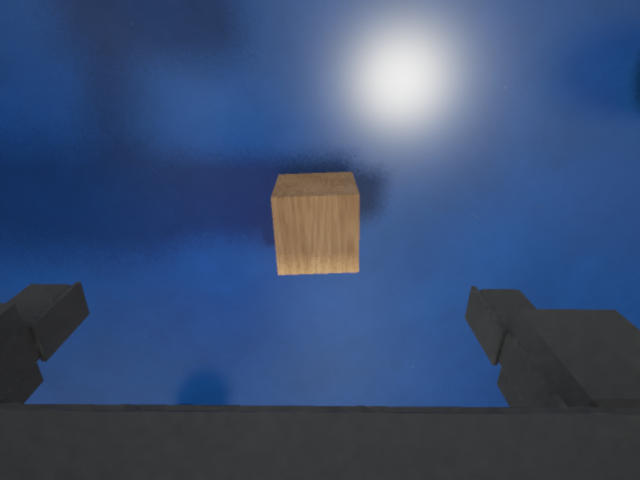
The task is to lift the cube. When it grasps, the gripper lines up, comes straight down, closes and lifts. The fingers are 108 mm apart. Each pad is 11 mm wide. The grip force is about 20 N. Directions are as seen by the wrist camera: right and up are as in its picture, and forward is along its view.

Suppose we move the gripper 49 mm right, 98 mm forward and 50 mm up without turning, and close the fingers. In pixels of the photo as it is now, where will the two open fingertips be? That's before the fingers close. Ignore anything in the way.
(288, 176) and (488, 179)

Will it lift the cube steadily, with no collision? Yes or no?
No
